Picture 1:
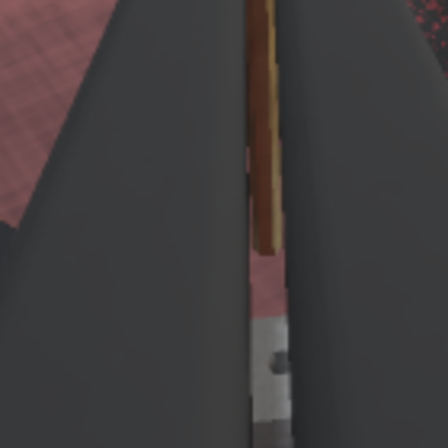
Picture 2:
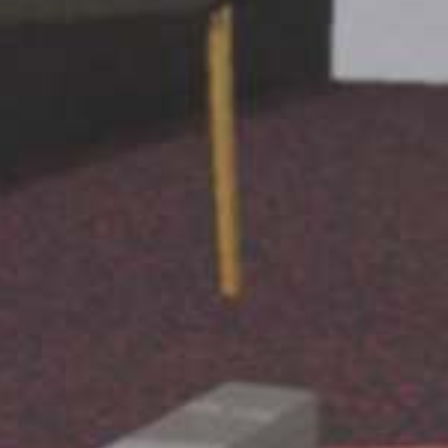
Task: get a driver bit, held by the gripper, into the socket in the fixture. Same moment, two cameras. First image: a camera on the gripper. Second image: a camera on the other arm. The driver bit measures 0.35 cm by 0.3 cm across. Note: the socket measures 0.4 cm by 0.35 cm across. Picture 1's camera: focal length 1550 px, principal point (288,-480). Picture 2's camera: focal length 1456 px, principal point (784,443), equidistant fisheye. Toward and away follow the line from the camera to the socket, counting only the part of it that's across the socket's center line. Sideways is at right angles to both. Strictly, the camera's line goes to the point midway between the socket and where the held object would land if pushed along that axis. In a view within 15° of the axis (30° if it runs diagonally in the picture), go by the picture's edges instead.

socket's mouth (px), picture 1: (282,362)
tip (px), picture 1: (266,248)
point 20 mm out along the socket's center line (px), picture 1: (264,225)
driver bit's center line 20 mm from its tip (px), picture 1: (262,102)
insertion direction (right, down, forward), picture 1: [0.11, 0.95, 0.28]
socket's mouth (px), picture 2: (236,409)
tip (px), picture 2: (229,292)
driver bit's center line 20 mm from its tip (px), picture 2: (221,153)
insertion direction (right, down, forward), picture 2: [-0.08, 0.95, 0.32]
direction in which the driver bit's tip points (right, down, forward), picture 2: [-0.06, 0.92, 0.40]
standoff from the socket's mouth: 17 mm
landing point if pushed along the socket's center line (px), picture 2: (233,409)
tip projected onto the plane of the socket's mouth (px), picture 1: (282,365)
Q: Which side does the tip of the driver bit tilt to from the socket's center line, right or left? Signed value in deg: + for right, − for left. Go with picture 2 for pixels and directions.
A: 3
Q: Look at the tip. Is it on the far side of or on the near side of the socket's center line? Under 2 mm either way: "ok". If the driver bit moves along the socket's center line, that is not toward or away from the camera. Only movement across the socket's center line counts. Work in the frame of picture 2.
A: ok
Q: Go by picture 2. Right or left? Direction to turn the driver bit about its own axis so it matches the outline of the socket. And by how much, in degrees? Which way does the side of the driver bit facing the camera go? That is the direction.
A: Hard to tell from this view: somewhere between 26° left and 4° right. A closer look or another angle would help.
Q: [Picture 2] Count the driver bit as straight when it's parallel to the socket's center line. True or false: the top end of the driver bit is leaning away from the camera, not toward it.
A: False
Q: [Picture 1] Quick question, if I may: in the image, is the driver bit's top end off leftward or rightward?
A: It is off 5° rightward.
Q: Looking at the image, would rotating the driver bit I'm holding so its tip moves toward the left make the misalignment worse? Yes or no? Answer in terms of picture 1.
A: Yes
